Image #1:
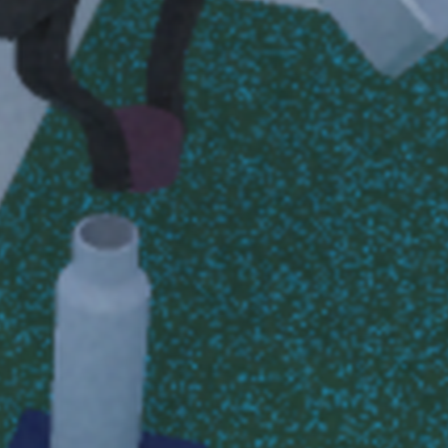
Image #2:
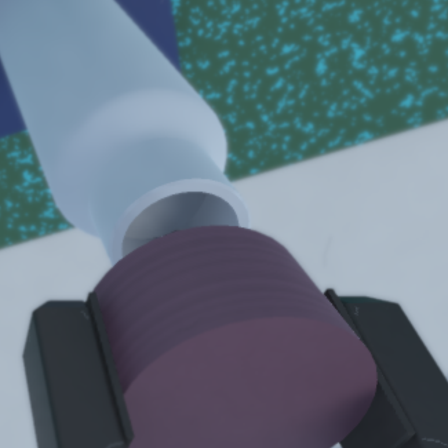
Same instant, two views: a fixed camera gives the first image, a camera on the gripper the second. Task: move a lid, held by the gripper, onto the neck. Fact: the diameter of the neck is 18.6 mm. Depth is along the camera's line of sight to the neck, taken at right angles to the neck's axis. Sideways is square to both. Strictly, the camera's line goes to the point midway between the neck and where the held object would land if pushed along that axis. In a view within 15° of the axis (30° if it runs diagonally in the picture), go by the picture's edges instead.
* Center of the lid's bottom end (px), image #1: (138, 169)
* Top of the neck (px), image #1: (106, 233)
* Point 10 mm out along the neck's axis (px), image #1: (108, 204)
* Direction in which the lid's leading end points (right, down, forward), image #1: [0.02, 0.76, 0.65]
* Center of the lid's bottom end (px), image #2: (188, 312)
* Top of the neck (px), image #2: (179, 240)
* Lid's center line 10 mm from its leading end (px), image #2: (225, 381)
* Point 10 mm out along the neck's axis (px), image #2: (207, 287)
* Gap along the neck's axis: 20.3 mm
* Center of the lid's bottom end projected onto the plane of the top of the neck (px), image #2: (133, 209)
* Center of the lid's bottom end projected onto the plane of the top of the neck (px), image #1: (135, 227)

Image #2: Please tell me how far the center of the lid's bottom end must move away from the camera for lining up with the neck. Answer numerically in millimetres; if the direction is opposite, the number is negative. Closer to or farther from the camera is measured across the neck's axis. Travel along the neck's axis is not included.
+8.1

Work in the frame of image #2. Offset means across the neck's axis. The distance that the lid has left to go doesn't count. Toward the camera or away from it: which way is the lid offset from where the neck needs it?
Toward
